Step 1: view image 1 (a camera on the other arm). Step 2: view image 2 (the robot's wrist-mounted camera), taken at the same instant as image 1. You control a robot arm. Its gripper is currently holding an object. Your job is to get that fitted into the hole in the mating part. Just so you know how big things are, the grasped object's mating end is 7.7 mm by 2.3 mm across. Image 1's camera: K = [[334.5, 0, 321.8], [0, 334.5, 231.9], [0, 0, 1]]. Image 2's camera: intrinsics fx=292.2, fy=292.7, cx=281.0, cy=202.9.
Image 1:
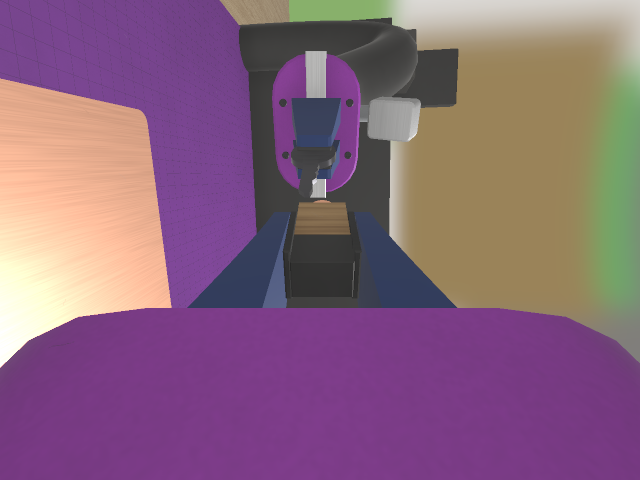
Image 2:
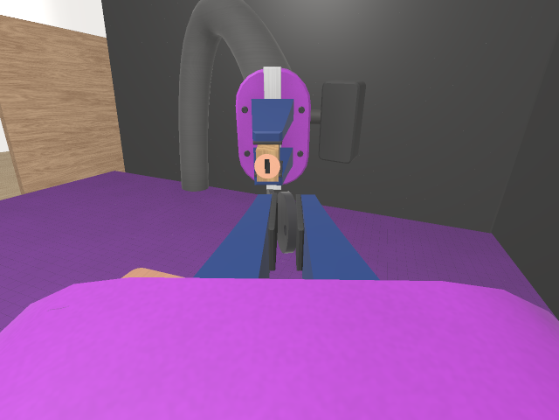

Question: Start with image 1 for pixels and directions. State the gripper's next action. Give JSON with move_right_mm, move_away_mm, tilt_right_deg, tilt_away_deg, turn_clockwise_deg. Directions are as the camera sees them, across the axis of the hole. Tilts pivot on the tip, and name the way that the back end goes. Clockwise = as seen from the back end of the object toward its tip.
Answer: {"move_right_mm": 6.5, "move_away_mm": 1.5, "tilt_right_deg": -3, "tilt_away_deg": 14, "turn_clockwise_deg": -3}

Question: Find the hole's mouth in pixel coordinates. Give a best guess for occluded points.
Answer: x=322, y=217

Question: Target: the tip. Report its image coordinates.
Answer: x=306, y=195

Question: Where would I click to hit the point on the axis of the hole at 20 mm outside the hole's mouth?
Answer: x=322, y=197

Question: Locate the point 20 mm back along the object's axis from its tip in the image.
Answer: x=310, y=170

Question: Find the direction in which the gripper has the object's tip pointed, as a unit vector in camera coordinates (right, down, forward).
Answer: [-0.06, 0.65, -0.75]

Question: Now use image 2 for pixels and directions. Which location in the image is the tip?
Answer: x=269, y=191

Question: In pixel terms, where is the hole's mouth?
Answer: x=267, y=166

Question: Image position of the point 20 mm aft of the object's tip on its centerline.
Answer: x=277, y=206

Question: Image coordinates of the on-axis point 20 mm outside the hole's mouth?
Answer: x=264, y=180

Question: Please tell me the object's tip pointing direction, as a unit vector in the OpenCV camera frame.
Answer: [-0.21, -0.37, 0.90]

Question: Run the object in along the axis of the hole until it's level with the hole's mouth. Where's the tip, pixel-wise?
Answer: x=271, y=178

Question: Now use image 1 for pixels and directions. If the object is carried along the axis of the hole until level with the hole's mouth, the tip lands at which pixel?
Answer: x=304, y=212
